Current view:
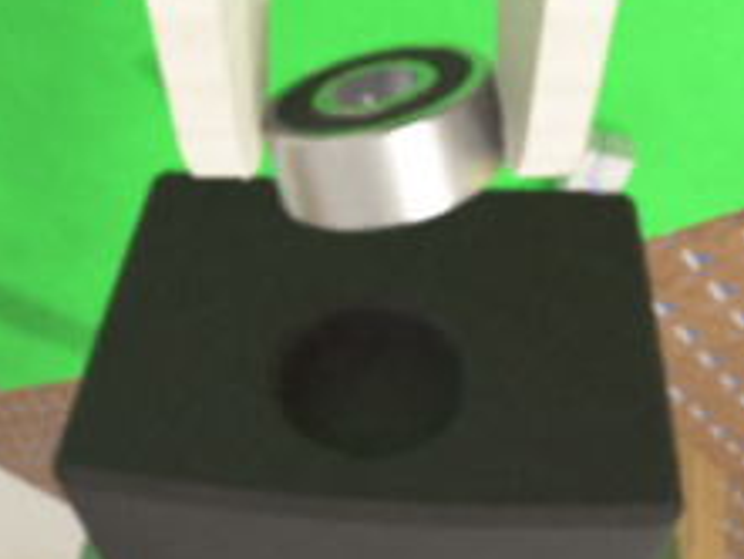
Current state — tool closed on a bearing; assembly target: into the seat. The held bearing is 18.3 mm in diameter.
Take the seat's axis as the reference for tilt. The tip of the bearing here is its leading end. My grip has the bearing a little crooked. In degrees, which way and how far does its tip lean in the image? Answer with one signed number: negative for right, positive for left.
-13°
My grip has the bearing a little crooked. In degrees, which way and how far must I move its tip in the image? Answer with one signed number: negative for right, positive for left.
13°
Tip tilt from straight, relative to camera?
17° toward the camera.
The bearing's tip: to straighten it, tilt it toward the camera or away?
Away, by 17°.
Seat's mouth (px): x=372, y=372
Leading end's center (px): x=394, y=166
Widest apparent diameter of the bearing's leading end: 232 px
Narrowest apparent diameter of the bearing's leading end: 100 px
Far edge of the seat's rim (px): x=372, y=301
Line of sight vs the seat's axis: 35 deg
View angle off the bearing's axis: 65 deg
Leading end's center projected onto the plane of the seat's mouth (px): x=392, y=373
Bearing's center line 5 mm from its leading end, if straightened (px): x=394, y=117
